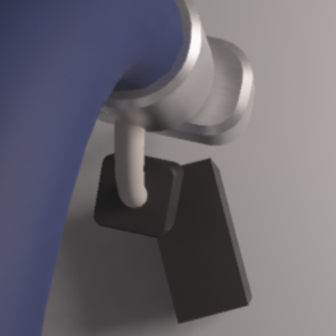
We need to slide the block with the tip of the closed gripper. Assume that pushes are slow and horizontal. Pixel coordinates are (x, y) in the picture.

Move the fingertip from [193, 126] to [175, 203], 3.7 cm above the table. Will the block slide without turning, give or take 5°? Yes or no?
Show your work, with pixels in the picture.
In the picture, it goes mostly down.
The center of mass is at [200, 240].
The push's line passes left of the center of mass.
Pushing down, left of the center of mass, turns it counterclockwise.
Answer: No
